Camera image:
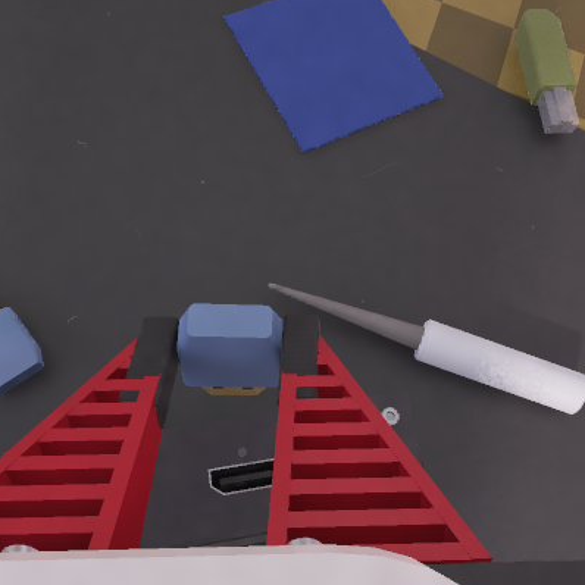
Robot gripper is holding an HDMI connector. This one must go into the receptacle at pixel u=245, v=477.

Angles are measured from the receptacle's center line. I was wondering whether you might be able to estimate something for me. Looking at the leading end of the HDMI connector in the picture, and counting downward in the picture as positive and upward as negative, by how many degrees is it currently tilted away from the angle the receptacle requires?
+10.7°
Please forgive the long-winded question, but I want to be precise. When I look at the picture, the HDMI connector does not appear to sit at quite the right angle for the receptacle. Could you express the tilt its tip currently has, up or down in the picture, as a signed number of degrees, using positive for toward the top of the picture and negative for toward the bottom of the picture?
-10.7°
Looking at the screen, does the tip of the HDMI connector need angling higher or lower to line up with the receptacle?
Higher
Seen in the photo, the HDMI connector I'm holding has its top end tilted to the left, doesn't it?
Yes
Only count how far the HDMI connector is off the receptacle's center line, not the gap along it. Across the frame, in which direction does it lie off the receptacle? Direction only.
left
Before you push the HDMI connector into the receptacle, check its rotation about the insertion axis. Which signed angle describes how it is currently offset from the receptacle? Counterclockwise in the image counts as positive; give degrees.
-10.1°
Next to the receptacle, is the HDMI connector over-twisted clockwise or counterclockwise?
clockwise
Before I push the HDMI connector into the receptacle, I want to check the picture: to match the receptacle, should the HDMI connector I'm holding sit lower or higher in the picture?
lower
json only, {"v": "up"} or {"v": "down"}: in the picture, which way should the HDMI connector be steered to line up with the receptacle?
{"v": "down"}
